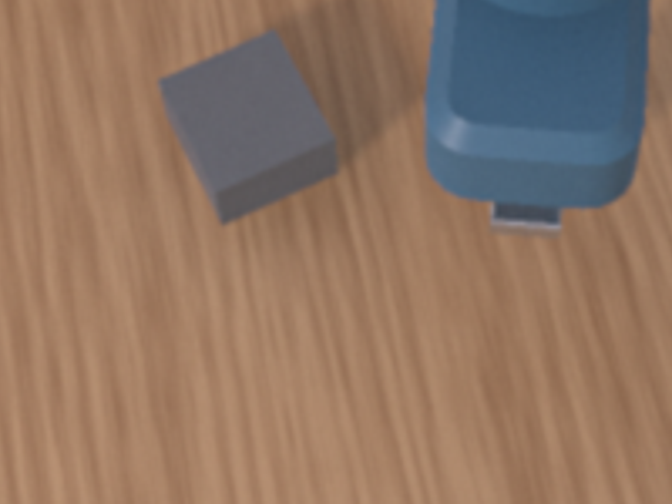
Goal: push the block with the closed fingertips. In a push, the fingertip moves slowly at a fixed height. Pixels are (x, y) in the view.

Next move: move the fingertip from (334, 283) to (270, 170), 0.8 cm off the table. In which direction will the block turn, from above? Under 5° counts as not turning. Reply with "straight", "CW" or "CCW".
straight
